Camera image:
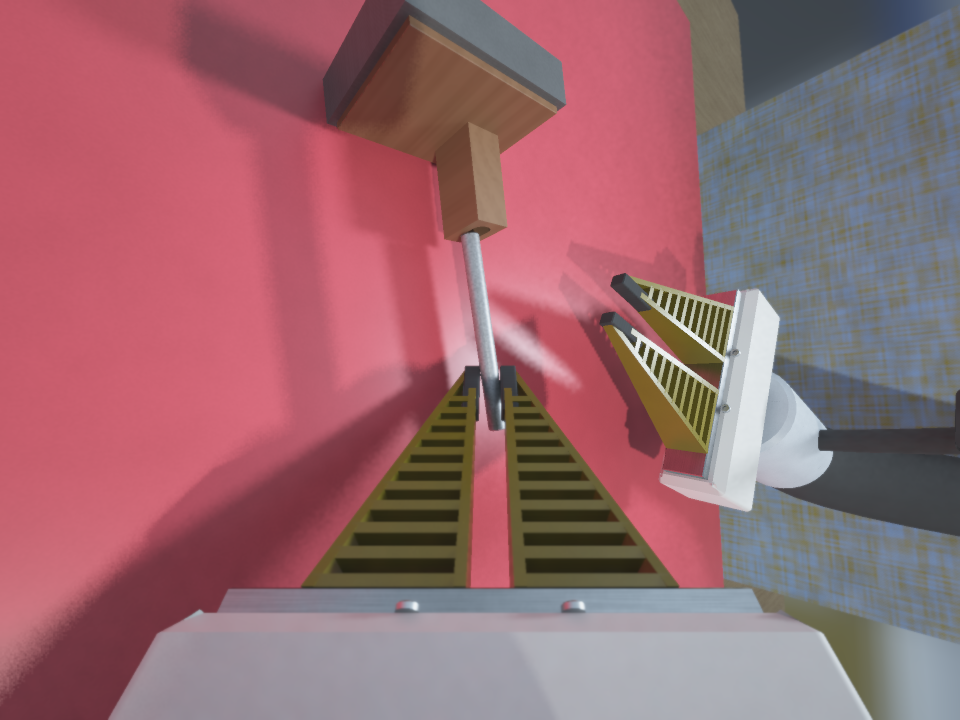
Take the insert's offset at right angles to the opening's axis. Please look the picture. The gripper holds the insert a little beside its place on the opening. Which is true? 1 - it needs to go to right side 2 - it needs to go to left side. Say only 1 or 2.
1

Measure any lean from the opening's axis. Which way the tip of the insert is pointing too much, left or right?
It points too much to the left.

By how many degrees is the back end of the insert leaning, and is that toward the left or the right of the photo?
2°, toward the right.

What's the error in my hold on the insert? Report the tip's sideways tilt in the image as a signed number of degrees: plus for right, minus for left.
-2°

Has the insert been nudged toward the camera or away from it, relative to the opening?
Away from it

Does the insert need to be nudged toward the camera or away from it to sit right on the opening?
Toward it

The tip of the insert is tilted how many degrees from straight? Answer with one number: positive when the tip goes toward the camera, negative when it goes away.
+3°

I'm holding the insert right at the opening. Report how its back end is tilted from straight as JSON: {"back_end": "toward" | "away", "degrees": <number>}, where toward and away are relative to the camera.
{"back_end": "away", "degrees": 3}
